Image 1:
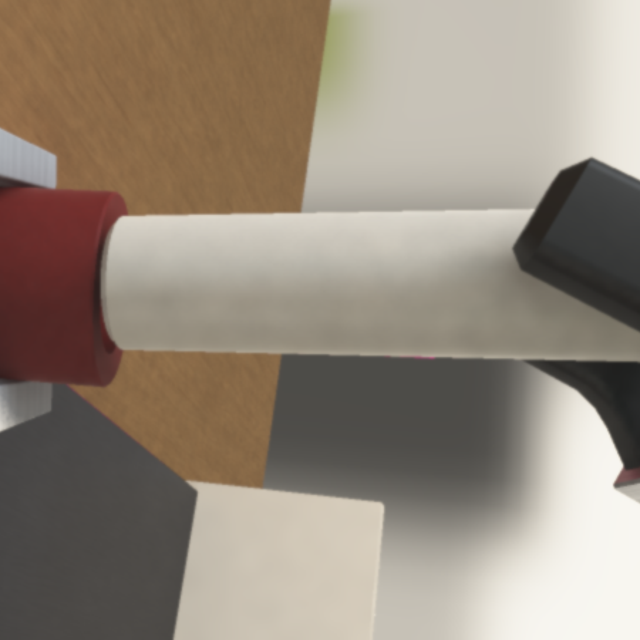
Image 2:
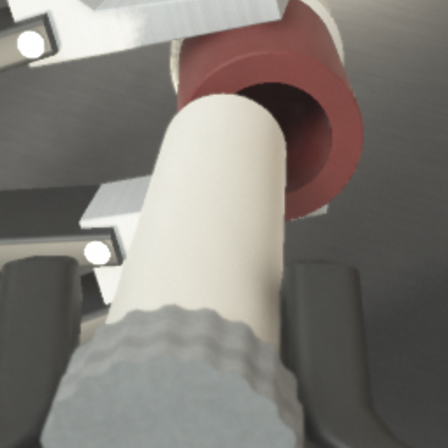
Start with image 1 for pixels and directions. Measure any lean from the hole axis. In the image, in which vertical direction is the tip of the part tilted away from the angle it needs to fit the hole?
Down
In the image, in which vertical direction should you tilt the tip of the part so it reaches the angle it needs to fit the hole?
Up
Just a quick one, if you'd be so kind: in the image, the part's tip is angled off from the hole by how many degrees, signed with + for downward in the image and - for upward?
+3°
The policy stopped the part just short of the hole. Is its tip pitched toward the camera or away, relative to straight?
Its tip is pitched away from the camera.
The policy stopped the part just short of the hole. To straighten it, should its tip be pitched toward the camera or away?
Its tip should be pitched toward the camera.
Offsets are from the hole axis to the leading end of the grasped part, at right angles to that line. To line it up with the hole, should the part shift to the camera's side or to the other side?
the other side
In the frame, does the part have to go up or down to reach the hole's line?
It has to go down in the frame.
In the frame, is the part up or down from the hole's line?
It's up from the line in the frame.
